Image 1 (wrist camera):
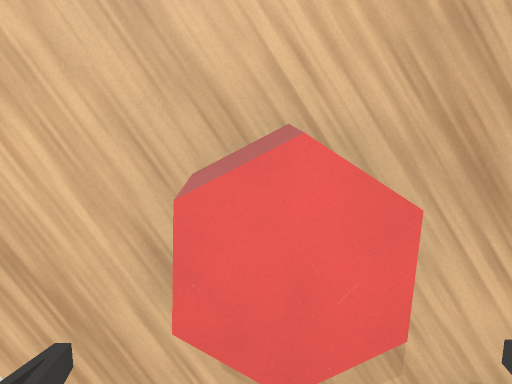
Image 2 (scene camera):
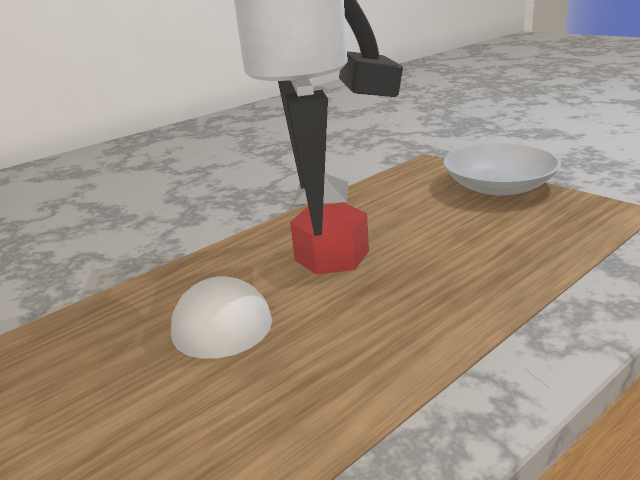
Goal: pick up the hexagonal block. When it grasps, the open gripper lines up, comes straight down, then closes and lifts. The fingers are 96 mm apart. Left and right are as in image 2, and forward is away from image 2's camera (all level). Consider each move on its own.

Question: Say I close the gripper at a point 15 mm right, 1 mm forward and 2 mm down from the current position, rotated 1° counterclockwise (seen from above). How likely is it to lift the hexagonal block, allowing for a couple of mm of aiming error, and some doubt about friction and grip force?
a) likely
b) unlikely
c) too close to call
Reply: b

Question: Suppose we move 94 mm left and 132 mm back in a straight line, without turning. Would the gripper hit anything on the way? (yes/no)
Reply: no

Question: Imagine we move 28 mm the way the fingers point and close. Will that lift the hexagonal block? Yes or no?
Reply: Yes

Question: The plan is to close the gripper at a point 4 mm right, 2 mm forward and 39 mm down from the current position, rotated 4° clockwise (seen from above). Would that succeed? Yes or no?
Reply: Yes

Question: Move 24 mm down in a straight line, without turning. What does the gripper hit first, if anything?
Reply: Nothing

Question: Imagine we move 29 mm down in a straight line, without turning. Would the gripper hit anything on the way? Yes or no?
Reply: No

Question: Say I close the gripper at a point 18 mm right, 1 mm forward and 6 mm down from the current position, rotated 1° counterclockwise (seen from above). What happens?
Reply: The fingers miss it, and close on air.

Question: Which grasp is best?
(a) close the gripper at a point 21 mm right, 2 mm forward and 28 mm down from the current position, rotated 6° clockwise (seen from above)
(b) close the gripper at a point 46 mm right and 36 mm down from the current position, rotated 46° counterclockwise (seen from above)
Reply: (a)

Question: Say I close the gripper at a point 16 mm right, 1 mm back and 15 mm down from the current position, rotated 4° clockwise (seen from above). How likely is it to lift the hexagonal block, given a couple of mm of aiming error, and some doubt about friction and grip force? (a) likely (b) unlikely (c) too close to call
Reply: a

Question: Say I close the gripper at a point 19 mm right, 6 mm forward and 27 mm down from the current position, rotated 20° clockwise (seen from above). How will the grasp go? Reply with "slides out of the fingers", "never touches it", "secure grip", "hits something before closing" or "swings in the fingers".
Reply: secure grip

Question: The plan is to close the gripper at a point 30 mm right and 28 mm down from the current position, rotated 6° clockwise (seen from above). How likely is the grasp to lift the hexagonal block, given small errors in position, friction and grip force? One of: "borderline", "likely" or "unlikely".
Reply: likely
